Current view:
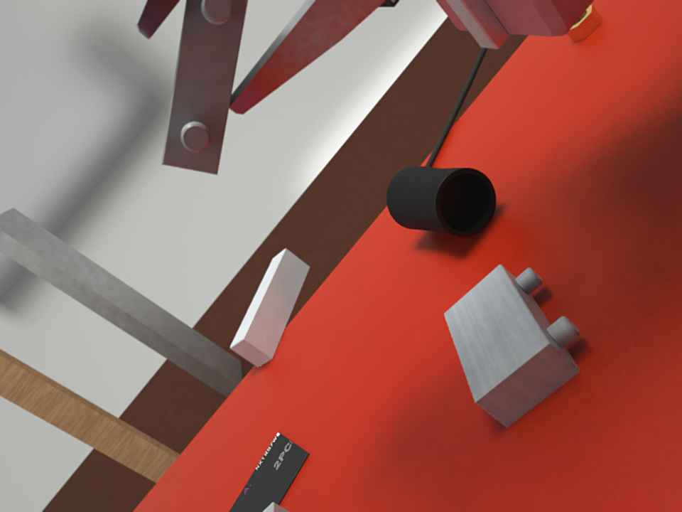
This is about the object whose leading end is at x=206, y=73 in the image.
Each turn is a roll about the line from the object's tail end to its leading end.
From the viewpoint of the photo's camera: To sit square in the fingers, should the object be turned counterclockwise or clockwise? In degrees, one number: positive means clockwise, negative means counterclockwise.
28
